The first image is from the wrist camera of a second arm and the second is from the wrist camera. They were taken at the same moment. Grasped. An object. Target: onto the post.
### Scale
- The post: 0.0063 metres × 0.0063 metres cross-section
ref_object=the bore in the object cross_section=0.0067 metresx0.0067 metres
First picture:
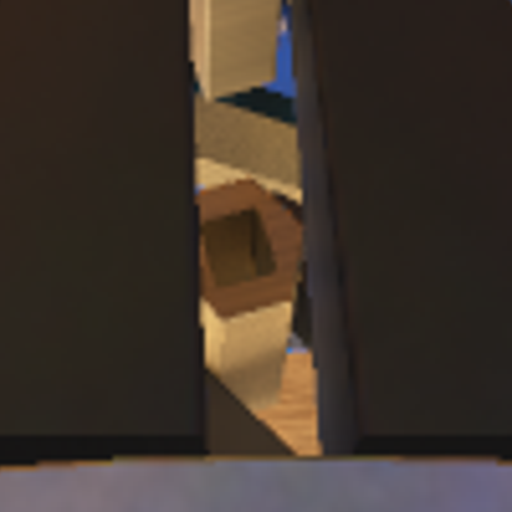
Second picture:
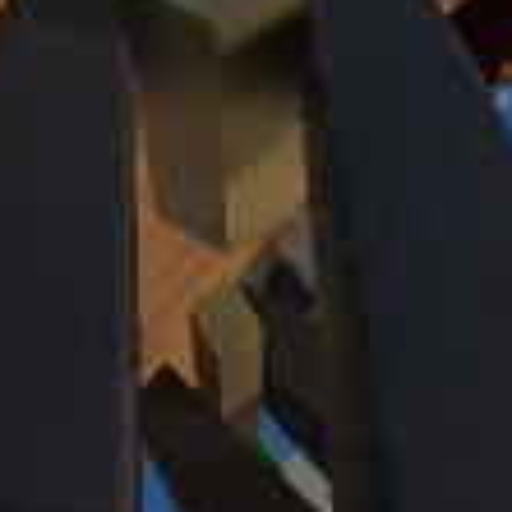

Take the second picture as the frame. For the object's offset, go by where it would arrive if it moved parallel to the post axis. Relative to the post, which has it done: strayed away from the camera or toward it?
toward

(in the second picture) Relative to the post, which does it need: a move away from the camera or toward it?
away

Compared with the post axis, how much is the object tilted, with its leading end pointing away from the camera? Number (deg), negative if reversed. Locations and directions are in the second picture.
0

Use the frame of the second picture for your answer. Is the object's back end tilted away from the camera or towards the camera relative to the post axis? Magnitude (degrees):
0°

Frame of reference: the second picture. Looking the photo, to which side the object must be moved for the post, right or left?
Left

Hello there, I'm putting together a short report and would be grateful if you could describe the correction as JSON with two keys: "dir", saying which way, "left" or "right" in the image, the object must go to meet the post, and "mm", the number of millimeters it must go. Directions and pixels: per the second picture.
{"dir": "left", "mm": 0.7}

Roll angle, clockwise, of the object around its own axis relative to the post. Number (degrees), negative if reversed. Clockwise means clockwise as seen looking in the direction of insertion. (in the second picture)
0

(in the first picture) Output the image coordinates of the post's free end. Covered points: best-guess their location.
[229, 55]

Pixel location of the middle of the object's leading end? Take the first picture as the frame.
[237, 247]

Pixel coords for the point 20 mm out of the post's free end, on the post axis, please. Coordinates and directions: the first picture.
[226, 139]

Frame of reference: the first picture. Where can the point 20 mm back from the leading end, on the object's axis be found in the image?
[234, 302]

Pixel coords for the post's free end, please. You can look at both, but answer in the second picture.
[223, 315]

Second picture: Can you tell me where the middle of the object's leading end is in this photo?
[222, 175]

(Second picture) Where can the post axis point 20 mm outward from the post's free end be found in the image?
[219, 249]

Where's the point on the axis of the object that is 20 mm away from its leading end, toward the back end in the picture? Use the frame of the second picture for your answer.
[218, 76]

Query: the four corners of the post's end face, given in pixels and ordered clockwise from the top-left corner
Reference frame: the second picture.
[186, 305], [231, 276], [261, 325], [215, 355]

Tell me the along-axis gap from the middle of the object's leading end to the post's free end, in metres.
0.0450

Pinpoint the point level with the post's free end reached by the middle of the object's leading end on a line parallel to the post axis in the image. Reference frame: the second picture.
[231, 338]

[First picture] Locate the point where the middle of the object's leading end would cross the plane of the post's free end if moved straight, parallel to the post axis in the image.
[246, 82]
